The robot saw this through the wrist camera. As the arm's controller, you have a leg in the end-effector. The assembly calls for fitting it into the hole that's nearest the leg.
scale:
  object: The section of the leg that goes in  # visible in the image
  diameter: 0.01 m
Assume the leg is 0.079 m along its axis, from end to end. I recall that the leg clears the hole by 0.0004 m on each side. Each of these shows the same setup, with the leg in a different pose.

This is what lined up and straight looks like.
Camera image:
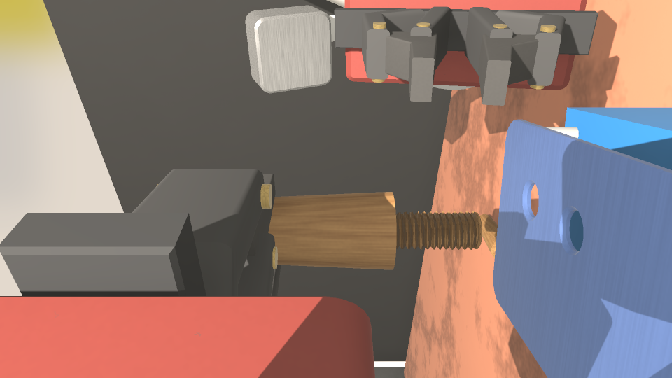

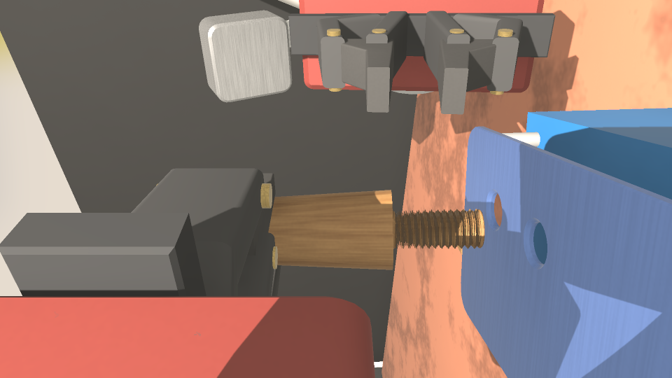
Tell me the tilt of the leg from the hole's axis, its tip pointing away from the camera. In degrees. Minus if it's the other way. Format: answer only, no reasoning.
-7.5
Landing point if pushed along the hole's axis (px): (533, 226)
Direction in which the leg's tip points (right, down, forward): [1.00, -0.02, -0.08]

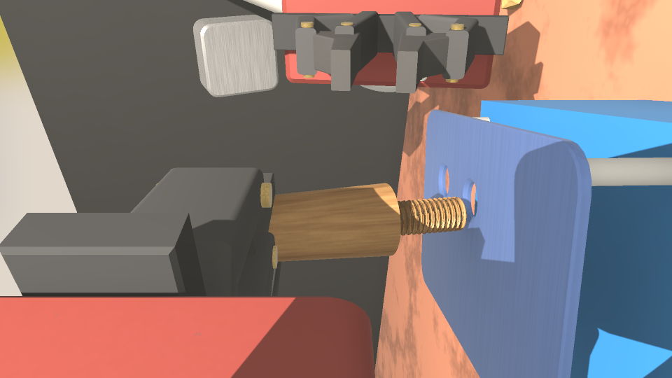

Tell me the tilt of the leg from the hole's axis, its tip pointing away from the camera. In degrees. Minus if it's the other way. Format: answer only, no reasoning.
11.3

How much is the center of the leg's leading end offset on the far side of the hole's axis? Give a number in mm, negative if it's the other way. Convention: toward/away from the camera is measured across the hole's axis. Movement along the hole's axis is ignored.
1.7
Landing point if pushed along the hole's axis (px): (468, 213)
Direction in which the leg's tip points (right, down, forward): [0.97, -0.06, 0.25]

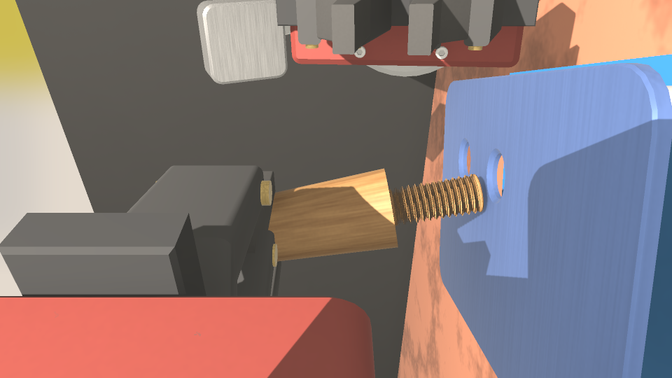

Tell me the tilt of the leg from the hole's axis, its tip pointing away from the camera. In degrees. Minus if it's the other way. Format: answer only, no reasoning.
-4.8

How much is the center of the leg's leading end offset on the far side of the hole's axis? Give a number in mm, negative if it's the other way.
7.6
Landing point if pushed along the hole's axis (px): (485, 192)
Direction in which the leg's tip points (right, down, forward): [0.98, -0.17, -0.08]

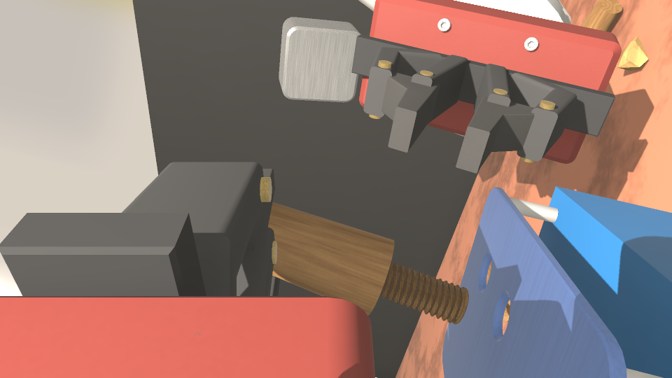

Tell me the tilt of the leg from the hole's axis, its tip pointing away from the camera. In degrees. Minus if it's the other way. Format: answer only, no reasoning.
5.3

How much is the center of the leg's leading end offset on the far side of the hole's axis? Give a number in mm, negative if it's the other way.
0.2
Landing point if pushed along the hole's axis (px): (500, 316)
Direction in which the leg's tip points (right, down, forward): [0.94, 0.34, -0.01]

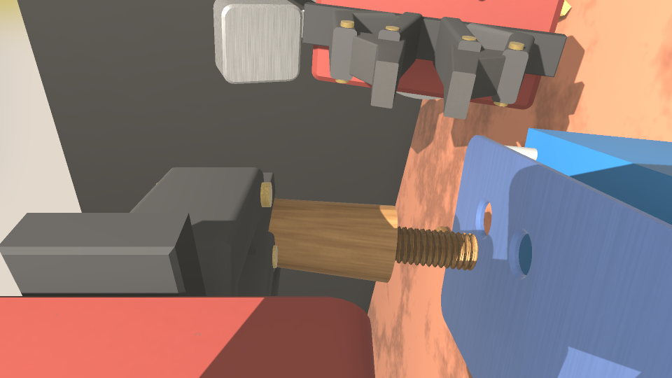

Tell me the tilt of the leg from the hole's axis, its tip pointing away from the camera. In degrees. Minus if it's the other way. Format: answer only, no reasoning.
-0.9

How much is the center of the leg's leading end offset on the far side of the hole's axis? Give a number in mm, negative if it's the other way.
7.0
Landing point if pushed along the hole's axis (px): (507, 255)
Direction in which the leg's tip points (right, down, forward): [0.99, 0.11, 0.05]

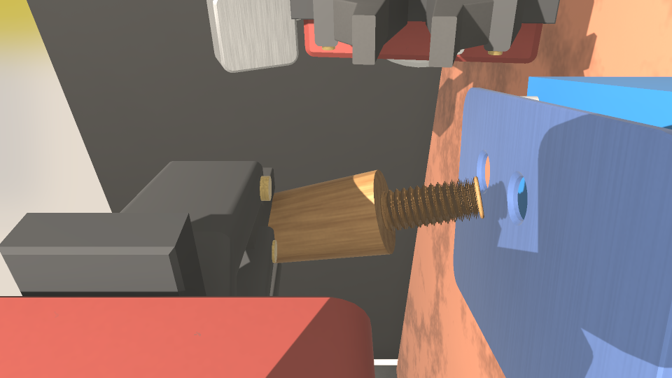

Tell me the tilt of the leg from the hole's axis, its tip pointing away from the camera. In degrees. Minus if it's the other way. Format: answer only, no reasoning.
-17.6

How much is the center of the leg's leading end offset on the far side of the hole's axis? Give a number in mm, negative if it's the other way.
-5.8
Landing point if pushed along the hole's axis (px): (526, 197)
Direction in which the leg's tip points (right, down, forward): [0.94, -0.16, -0.30]

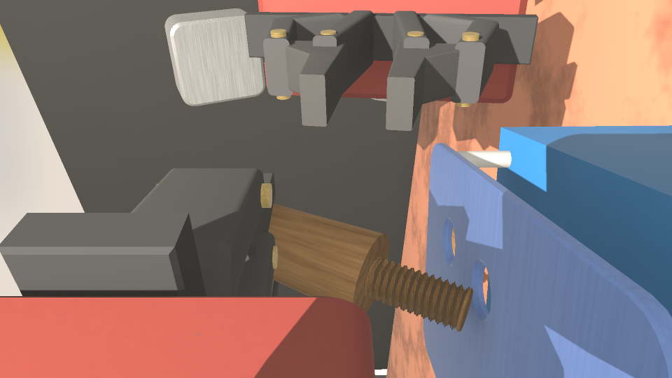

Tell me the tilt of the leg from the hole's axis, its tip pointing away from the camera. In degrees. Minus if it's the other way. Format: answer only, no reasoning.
-20.7

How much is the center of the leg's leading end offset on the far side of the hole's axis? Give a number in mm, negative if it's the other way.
3.1
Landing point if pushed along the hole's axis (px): (477, 310)
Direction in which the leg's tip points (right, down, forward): [0.88, 0.26, -0.39]
